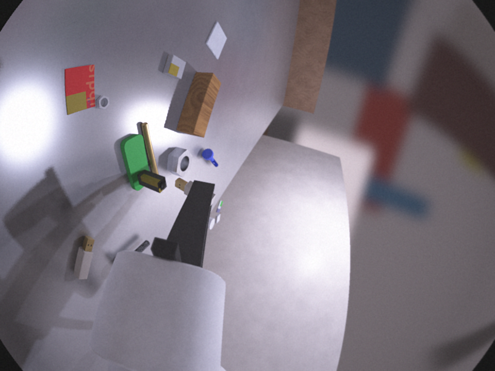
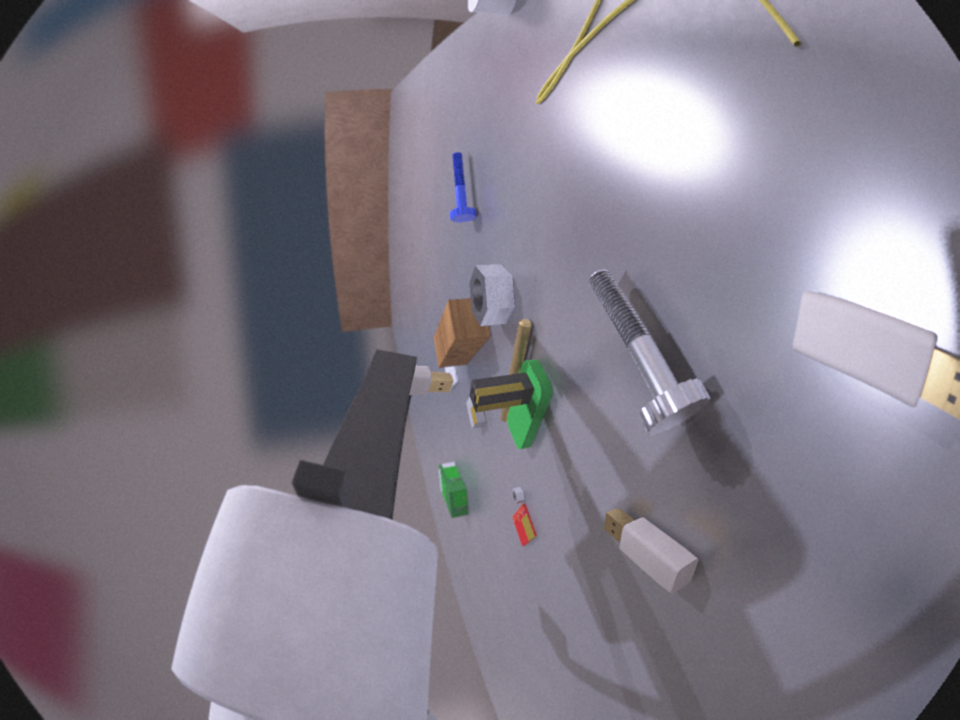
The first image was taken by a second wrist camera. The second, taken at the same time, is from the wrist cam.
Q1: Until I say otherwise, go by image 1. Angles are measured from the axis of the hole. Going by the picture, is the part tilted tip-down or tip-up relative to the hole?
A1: tip-up
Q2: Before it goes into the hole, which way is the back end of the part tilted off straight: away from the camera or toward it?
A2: The back end is tilted 9.6° away from the camera.
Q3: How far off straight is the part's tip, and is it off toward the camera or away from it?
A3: 9.6°, toward the camera
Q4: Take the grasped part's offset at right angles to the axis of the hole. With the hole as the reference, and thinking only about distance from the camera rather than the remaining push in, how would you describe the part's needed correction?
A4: Closer to the camera
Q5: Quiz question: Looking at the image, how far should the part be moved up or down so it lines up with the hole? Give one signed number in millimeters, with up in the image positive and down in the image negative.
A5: -8.1 mm
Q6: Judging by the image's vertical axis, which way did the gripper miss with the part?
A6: Up
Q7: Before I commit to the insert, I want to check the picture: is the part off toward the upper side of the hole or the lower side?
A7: It's off toward the upper side in the picture.
